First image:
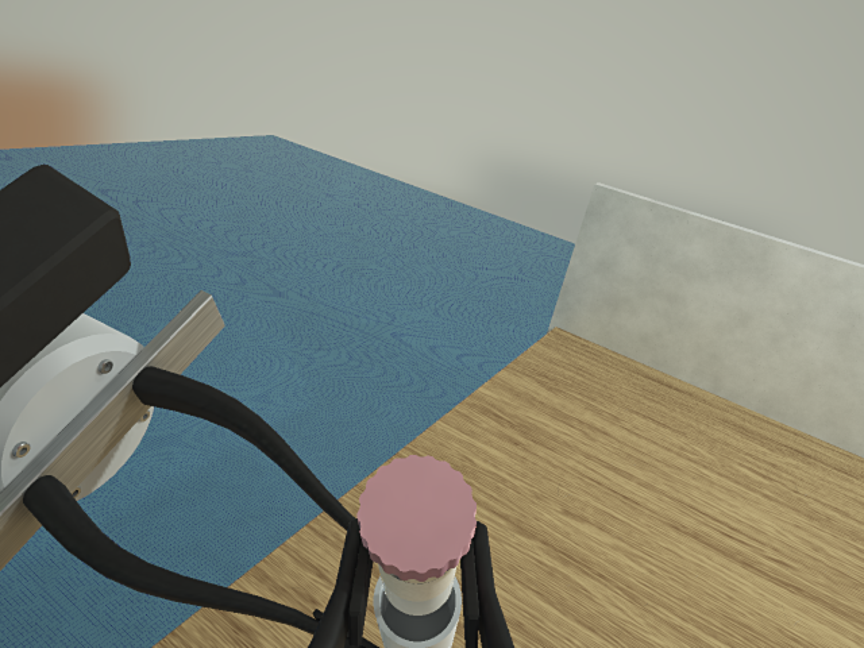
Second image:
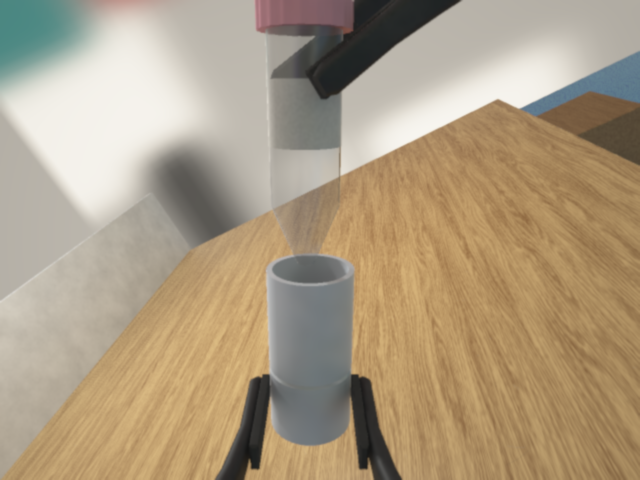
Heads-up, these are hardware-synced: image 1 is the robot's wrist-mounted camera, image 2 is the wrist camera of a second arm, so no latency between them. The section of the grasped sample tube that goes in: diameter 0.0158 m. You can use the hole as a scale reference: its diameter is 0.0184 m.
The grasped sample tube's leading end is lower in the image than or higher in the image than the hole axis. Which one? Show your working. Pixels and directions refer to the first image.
Leading end at (417, 592), hole at (417, 599)
Gap along the axis ≈ 1.6 mm
Pushed straight in, it lands at (418, 593)
Its miss has a component of 5.4 px toward the top of the picture
Scale that way ≈ 4.47 px/mm
Offset = 5.4 / 4.47 = 1.2 mm
=> Higher
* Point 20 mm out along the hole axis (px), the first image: (417, 577)
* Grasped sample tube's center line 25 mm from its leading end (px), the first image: (417, 562)
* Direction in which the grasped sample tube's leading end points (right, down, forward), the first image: [-0.01, 0.60, 0.80]
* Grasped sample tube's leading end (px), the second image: (305, 262)
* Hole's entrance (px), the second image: (310, 268)
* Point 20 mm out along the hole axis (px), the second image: (310, 185)
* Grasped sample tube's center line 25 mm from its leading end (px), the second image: (305, 156)
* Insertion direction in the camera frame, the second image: [0.00, 0.95, 0.31]
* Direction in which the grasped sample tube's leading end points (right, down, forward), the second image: [0.00, 0.95, 0.31]
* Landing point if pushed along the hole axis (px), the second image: (305, 269)
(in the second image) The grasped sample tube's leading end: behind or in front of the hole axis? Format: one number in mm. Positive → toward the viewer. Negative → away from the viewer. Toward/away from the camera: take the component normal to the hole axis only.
0.5
